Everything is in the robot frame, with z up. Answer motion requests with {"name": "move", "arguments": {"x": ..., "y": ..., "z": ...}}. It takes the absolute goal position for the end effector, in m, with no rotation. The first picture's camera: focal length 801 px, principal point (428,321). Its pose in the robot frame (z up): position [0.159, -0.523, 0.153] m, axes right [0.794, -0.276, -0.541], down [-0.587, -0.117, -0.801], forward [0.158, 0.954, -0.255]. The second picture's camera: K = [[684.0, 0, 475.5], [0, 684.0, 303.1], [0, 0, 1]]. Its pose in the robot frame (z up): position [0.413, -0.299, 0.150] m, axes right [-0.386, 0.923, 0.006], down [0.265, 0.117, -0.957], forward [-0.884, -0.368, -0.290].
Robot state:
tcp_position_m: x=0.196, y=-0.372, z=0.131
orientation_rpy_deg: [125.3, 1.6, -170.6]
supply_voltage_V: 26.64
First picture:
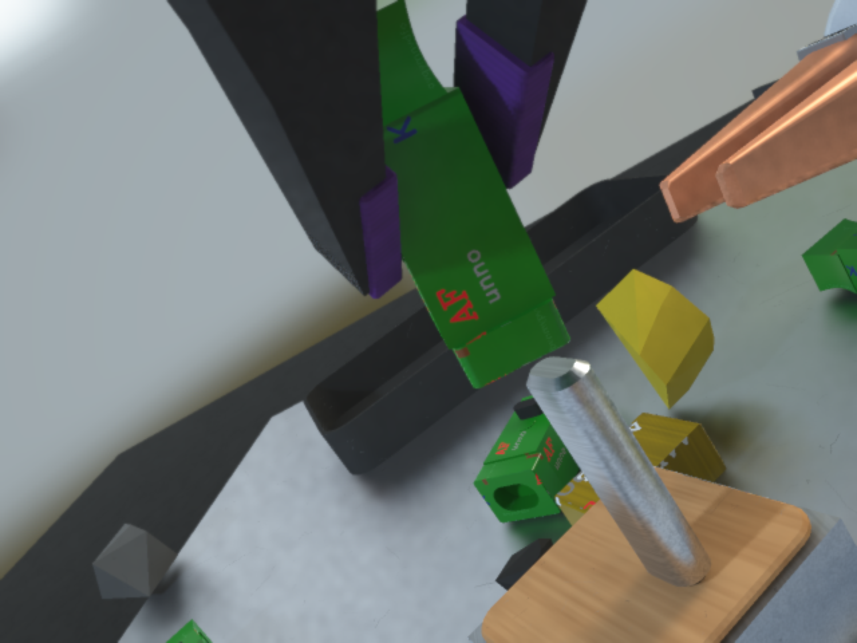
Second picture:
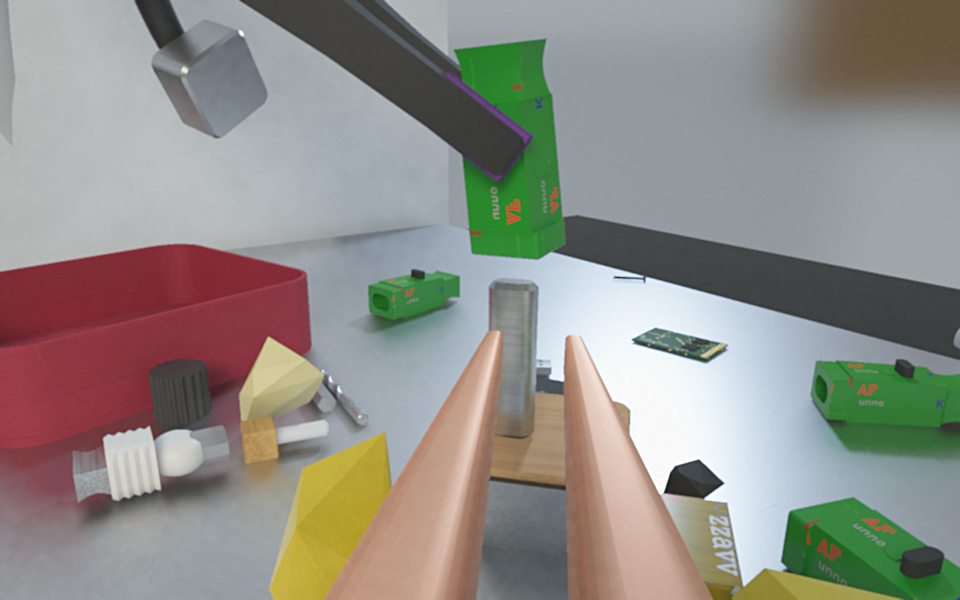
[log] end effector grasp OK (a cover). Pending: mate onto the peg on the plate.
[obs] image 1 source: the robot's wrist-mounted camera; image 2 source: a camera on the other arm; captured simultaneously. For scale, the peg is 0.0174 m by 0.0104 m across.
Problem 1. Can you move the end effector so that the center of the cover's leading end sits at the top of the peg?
{"name": "move", "arguments": {"x": 0.201, "y": -0.372, "z": 0.121}}
